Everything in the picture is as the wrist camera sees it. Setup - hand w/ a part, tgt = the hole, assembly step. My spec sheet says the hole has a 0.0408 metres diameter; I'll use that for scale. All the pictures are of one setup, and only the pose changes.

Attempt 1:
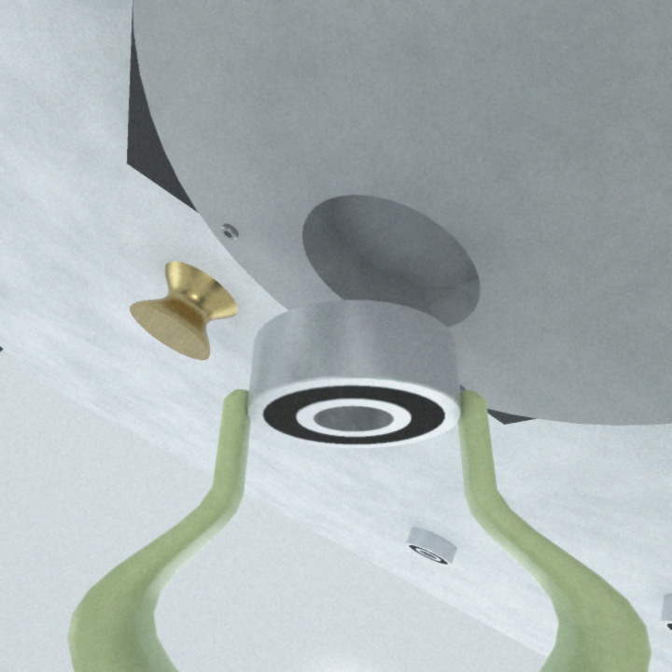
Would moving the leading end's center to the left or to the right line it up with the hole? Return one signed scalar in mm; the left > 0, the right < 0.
1.9
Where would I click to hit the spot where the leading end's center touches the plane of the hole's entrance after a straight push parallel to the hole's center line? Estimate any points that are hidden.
[391, 280]

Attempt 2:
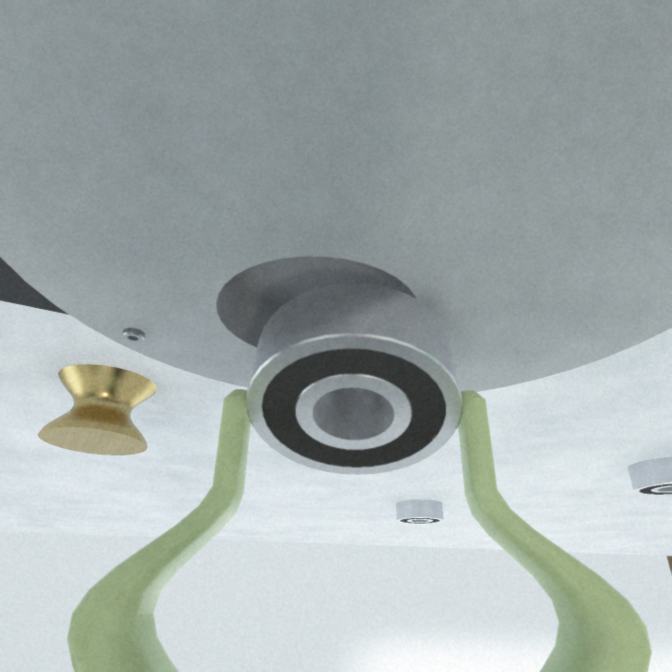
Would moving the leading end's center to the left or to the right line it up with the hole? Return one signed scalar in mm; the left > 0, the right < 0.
7.6
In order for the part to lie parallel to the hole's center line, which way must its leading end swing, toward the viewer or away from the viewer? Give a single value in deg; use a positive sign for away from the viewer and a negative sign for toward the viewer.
-20
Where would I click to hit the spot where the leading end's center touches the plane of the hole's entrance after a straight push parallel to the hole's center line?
[354, 331]

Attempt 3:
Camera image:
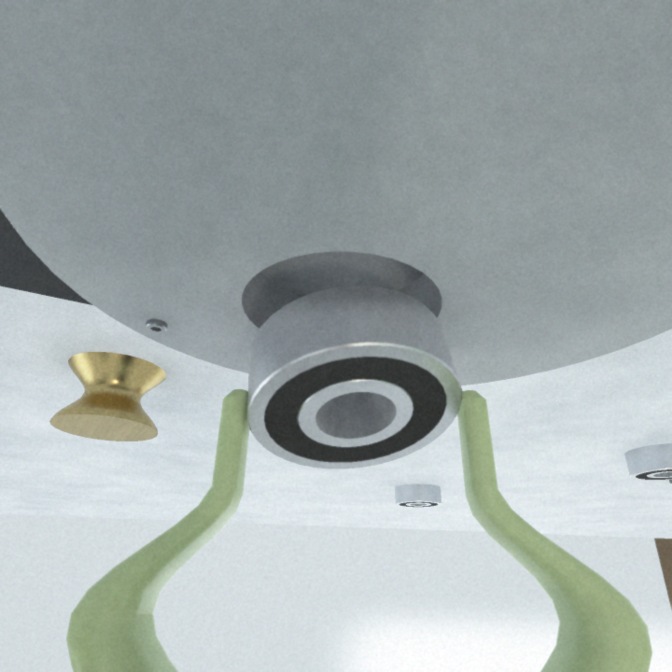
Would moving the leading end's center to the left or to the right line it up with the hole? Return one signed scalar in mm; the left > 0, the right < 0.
1.4
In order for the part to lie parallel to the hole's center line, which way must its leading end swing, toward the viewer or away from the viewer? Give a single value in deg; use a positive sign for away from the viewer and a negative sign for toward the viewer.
-17
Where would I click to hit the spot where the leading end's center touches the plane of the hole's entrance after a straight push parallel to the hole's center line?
[348, 320]

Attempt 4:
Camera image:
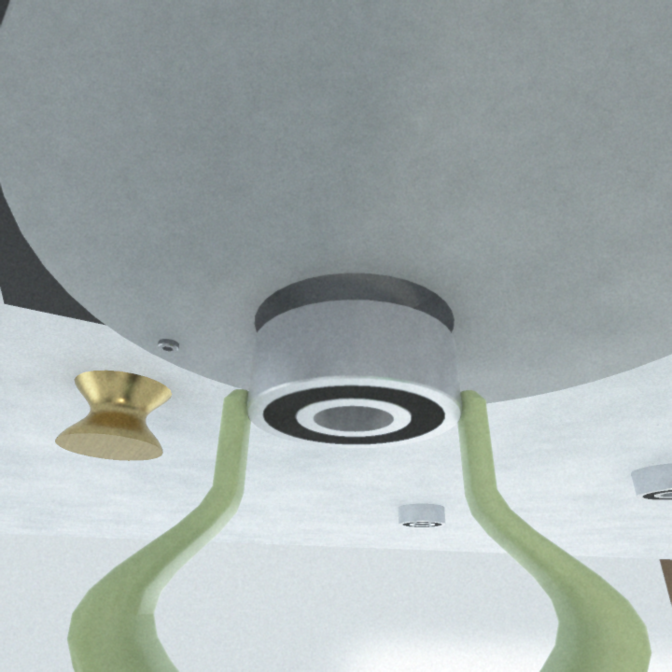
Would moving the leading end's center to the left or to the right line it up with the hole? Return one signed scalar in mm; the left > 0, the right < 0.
0.0
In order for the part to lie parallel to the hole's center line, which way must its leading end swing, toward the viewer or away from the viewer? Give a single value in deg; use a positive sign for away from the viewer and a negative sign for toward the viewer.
0
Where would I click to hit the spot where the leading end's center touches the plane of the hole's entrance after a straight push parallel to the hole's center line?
[353, 330]

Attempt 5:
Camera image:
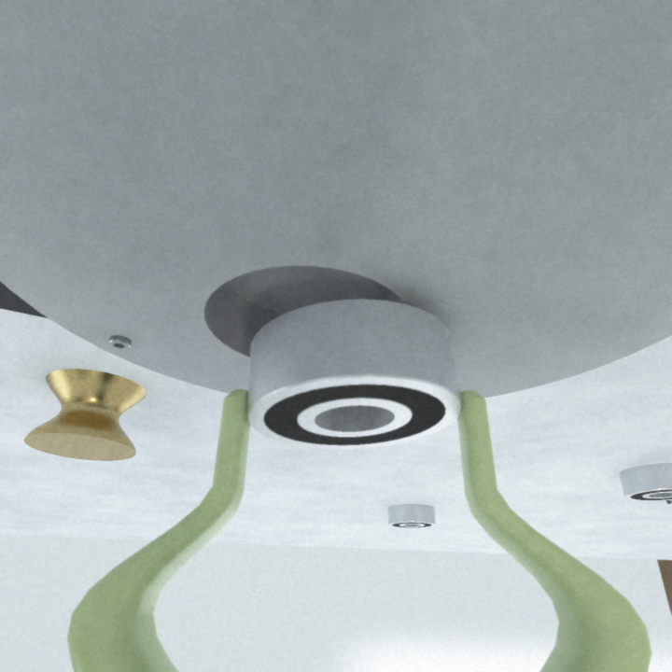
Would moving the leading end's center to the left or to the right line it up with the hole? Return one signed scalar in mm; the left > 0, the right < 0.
8.7
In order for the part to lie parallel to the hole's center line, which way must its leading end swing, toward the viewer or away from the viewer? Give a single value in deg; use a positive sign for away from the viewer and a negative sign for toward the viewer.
-1
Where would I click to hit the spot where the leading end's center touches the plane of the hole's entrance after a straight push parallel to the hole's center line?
[350, 334]
